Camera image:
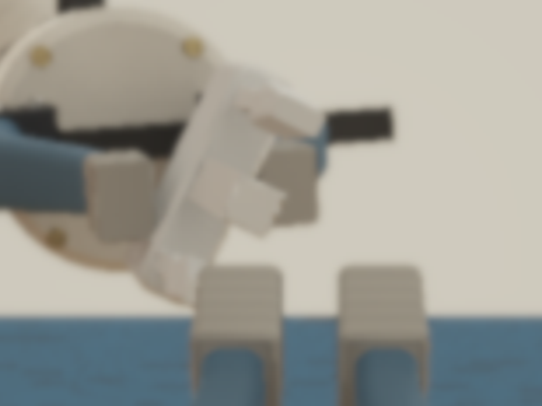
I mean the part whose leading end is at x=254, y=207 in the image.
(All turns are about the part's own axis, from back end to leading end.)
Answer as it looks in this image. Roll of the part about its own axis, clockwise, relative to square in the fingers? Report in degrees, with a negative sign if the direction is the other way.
30
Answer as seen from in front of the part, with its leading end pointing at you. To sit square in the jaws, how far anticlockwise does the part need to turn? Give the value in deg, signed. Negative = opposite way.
30
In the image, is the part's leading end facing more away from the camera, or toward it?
toward
